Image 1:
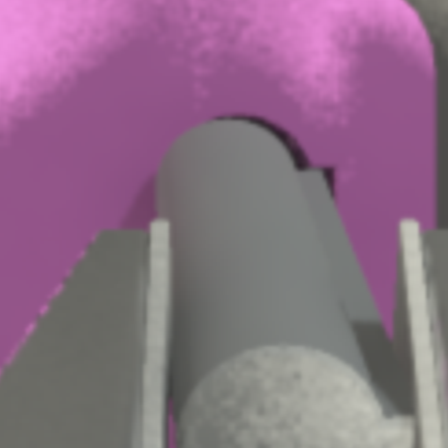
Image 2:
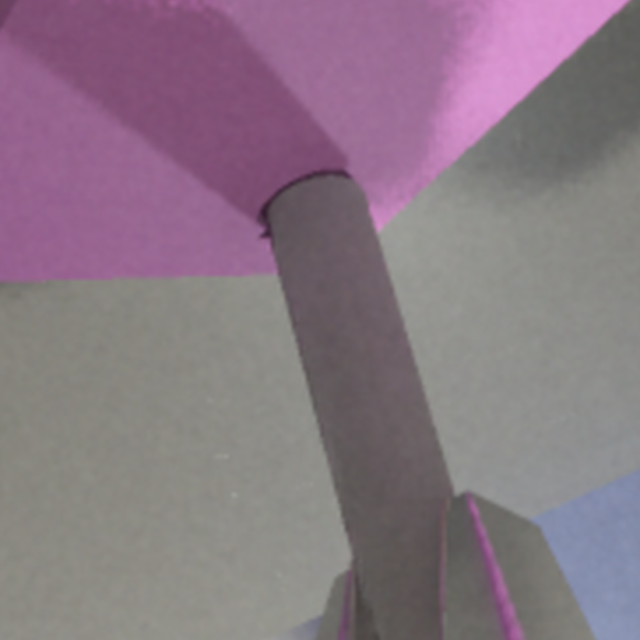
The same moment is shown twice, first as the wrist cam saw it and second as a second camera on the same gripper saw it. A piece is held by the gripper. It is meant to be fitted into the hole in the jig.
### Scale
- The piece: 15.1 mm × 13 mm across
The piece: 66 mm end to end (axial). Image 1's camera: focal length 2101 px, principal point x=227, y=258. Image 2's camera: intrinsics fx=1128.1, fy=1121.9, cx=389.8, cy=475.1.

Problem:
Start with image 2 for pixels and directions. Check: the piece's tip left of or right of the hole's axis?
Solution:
right
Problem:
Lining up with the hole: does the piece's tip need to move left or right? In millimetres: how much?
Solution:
1 mm left
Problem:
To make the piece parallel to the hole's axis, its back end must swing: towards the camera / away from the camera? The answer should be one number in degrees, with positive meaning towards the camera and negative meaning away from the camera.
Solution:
-9
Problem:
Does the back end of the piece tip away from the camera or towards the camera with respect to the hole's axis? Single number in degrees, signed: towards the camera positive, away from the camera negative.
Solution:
9
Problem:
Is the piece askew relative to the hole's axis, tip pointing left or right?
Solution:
right
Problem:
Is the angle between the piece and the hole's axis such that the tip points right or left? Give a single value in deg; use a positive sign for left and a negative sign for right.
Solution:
-9
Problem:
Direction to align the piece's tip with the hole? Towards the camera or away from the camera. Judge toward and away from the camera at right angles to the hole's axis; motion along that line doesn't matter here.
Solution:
away
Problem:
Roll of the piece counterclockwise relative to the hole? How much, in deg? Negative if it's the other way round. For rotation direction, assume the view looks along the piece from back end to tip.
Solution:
0
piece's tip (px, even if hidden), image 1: x=226, y=187
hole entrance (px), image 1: x=239, y=187
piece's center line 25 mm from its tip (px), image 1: x=242, y=261
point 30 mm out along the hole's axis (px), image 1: x=250, y=199
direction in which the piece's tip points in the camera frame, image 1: [-0.05, -0.27, 0.96]
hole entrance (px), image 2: x=305, y=200
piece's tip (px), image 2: x=316, y=204
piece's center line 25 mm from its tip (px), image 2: x=363, y=371
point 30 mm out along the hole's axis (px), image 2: x=402, y=398
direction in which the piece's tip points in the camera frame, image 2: [-0.25, -0.91, 0.32]
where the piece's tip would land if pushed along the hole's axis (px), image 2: x=311, y=195
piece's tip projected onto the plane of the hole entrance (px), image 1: x=226, y=186
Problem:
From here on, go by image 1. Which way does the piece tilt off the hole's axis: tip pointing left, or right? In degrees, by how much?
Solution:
2° left
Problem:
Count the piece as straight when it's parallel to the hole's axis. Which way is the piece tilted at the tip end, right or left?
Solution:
Left
